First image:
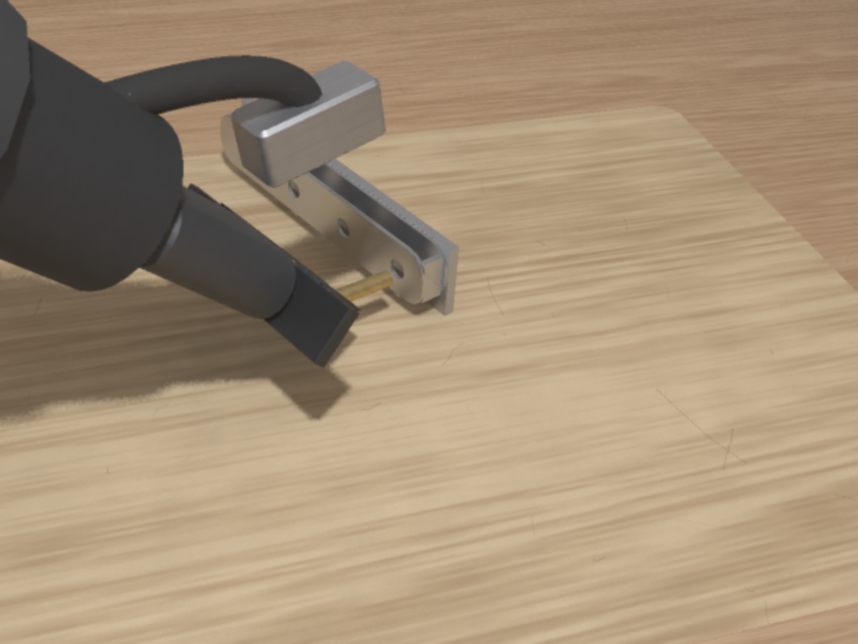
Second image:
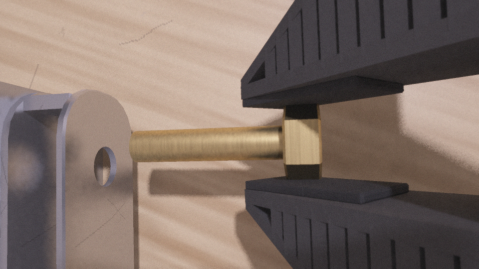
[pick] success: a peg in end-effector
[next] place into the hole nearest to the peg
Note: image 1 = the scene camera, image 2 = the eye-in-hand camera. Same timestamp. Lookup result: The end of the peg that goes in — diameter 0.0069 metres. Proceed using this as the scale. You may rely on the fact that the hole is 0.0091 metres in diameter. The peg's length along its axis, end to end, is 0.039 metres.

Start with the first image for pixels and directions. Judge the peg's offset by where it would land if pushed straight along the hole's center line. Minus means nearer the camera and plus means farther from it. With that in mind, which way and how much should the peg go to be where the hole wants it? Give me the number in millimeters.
+4.0 mm

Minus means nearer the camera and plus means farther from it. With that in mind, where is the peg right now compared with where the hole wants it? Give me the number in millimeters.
-4.0 mm
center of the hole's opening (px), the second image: [105, 166]
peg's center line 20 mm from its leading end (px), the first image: [348, 293]
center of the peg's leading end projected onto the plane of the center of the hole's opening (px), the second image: [102, 148]
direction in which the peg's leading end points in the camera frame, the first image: [0.78, -0.33, 0.54]
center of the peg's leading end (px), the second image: [137, 146]
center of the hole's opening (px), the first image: [397, 269]
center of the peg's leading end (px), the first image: [387, 278]
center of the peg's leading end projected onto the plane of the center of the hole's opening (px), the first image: [403, 271]

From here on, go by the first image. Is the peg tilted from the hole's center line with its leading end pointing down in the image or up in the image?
down

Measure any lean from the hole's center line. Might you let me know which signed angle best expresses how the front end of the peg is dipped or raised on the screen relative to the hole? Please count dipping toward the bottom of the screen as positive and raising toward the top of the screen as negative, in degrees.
+2.1°
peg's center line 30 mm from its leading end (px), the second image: [274, 142]

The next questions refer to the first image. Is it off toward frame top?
No

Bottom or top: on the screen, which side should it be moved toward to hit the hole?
top
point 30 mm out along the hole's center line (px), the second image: [236, 162]

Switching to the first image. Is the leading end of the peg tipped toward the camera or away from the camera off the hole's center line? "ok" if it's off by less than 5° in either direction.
ok
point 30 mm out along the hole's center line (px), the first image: [339, 294]
